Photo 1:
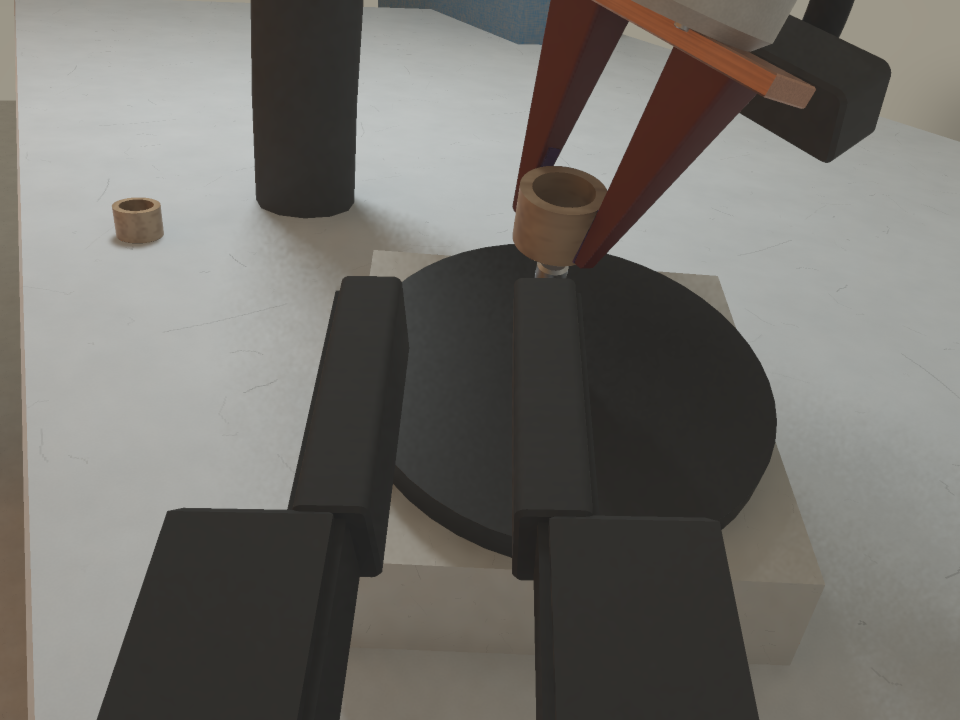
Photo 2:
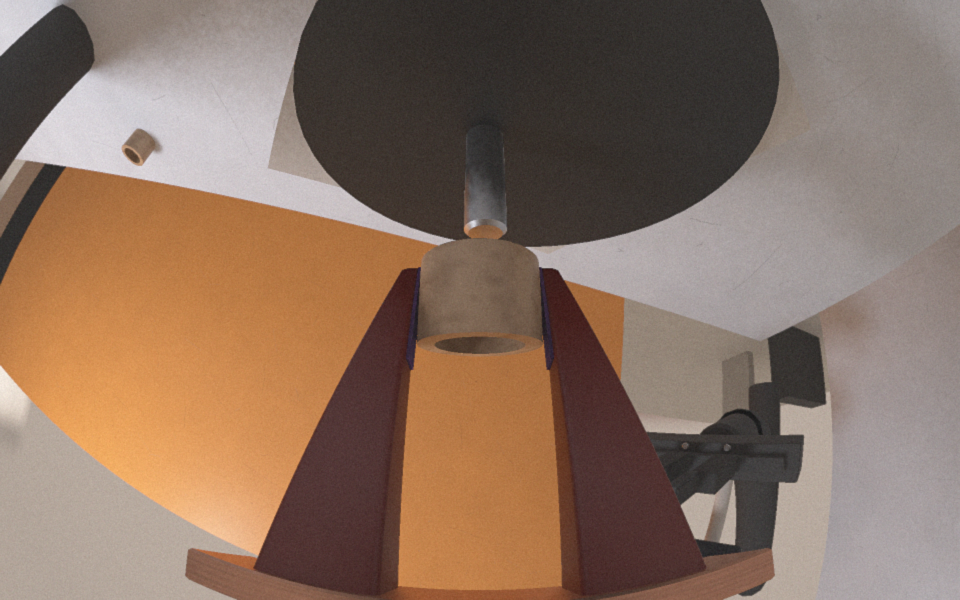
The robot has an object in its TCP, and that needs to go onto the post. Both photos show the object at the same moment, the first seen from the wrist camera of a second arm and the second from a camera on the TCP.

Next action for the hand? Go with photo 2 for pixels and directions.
It's lined up and straight, so slide it straight on.
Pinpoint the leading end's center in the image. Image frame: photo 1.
(554, 240)
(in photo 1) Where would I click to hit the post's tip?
(553, 262)
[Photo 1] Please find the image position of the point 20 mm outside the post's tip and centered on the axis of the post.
(563, 213)
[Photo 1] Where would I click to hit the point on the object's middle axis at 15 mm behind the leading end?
(561, 202)
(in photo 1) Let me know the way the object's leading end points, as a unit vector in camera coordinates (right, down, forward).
[-0.09, 0.71, 0.70]
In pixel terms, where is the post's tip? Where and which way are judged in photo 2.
(485, 233)
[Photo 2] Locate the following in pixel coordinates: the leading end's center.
(480, 264)
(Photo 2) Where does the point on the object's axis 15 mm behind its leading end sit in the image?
(479, 325)
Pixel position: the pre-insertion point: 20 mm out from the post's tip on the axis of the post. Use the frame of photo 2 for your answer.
(485, 311)
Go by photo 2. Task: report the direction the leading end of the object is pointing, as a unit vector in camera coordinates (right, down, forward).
[0.00, -0.95, 0.31]
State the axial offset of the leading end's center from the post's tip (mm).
8 mm
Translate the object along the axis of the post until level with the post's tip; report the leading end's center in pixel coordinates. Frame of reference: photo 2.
(480, 233)
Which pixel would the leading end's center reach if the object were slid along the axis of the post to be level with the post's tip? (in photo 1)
(550, 260)
